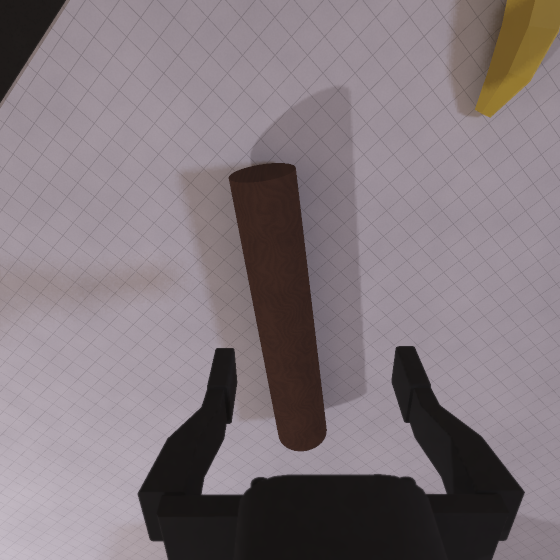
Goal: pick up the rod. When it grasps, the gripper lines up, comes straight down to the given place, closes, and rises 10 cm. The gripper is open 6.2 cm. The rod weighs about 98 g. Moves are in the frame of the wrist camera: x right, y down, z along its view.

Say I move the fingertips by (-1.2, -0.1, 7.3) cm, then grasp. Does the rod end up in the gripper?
No
